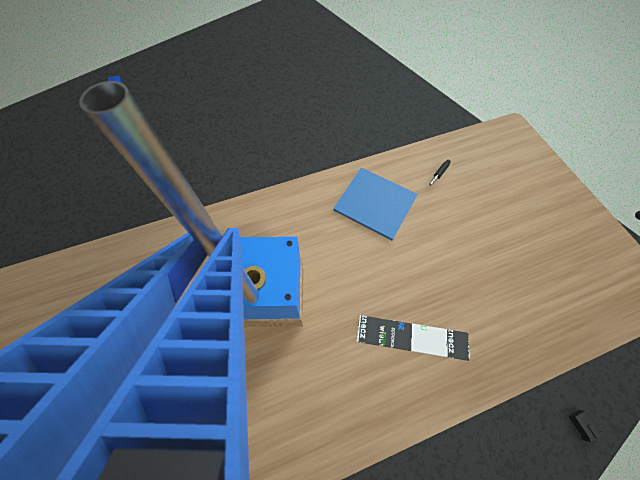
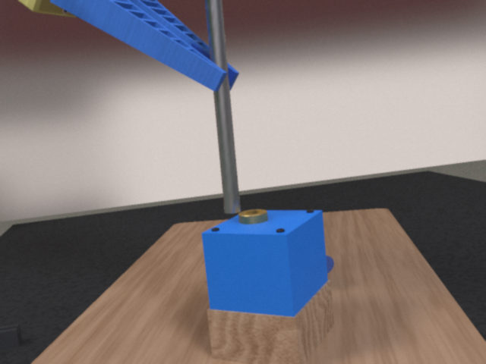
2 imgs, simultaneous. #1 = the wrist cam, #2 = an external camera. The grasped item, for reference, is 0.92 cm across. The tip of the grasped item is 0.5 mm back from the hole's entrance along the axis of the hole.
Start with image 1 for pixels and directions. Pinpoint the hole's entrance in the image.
(252, 277)

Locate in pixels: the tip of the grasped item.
(252, 295)

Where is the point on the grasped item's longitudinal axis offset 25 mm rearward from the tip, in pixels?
(243, 283)

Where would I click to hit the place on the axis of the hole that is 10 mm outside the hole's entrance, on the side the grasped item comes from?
(249, 272)

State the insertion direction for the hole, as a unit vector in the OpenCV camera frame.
[-0.01, 0.43, 0.90]

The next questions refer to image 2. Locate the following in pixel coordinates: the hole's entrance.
(252, 212)

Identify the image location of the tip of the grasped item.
(232, 211)

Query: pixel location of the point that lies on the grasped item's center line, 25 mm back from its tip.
(228, 168)

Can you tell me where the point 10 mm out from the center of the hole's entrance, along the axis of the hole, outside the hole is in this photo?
(251, 194)

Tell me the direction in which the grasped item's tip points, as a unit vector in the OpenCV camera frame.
[0.09, 0.99, 0.14]

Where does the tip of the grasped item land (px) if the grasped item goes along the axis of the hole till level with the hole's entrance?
(232, 212)

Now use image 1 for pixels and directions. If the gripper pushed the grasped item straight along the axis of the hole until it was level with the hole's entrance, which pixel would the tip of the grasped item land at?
(252, 296)

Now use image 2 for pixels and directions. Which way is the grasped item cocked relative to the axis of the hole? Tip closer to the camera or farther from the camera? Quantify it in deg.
0.2° closer

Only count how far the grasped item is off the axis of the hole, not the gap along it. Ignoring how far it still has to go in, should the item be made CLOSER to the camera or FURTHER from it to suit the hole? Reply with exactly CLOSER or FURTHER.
CLOSER

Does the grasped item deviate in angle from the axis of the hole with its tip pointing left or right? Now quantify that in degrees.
0.7° left
